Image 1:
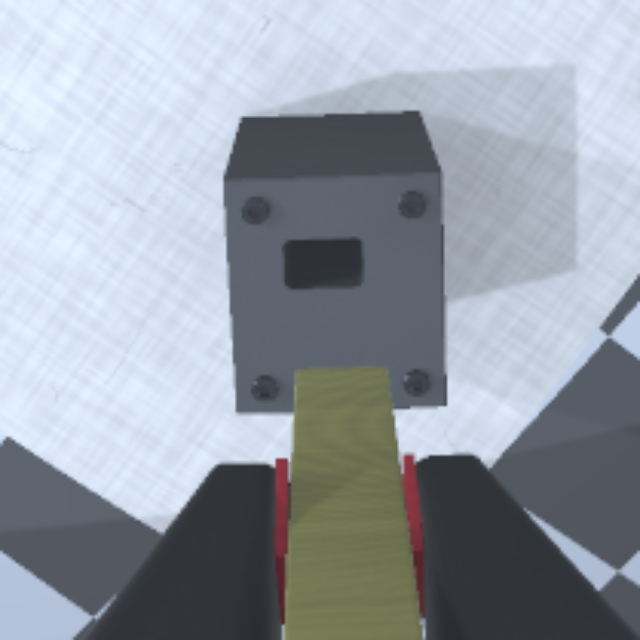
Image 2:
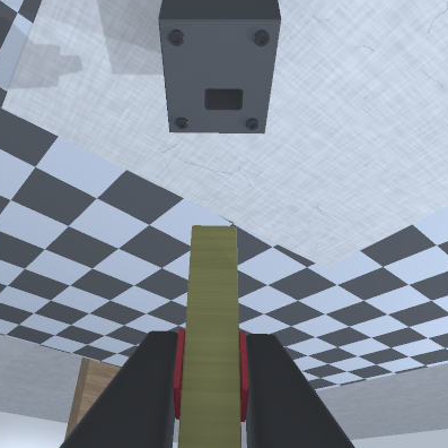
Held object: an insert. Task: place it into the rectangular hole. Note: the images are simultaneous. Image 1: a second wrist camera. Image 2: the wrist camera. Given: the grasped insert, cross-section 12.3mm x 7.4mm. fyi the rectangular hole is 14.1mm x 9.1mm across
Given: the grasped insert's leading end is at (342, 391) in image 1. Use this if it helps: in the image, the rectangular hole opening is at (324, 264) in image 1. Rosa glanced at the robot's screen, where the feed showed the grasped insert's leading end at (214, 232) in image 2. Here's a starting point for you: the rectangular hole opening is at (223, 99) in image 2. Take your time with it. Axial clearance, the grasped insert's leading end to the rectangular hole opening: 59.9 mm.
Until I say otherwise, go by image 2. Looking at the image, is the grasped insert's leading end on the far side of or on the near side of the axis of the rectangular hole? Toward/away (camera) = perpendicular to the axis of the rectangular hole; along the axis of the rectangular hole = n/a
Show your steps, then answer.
Image 2: leading end at (214, 232), rectangular hole at (223, 99)
Image 1: leading end at (342, 391), rectangular hole at (324, 264)
Let g be the gap along the axis, d the offset away from image 2's camera, and s the offset to the right in image 2
s ≈ -2.4 mm
In image 2 it looks 35.5 mm out along the axis: 0.58 g + 0.82 d + 0.01 s = 35.5
In image 1 it looks 17.3 mm out along the axis: 0.31 g - 0.95 d + 0.04 s = 17.3
Solving: g = 59.6 mm, d = 1.1 mm
Final answer: far side

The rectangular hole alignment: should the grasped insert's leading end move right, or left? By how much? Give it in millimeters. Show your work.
Leading end at (214, 232), rectangular hole at (223, 99)
Gap along the axis ≈ 59.9 mm
Pushed straight in, it lands at (216, 102)
Its miss has a component of 6.4 px left
Scale that way ≈ 2.7 px/mm
Offset = 6.4 / 2.7 = 2.4 mm
Final answer: right, 2.4 mm

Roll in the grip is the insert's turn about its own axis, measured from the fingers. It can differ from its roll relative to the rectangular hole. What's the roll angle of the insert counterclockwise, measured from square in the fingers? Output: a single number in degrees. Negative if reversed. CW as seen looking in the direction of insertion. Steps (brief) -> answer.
Across its leading end, its midline runs from (193, 232) to (234, 233)
Square in the fingers, that would run from (193, 232) to (234, 233)
So it's rolled about 0°
Final answer: 0
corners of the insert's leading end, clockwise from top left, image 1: (298, 370), (384, 367), (386, 411), (300, 414)
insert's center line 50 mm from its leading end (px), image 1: (350, 583)
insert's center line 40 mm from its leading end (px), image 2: (211, 380)
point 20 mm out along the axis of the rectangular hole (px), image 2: (223, 135)
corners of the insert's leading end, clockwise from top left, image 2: (193, 225), (235, 226), (234, 239), (194, 238)
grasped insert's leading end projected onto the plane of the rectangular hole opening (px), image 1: (337, 258)

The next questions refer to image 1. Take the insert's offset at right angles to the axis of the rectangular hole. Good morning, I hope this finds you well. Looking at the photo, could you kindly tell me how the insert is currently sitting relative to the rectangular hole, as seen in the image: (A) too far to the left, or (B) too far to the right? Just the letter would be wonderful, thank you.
B

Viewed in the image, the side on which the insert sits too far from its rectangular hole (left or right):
Right

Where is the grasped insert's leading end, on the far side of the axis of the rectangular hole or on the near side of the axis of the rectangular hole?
near side
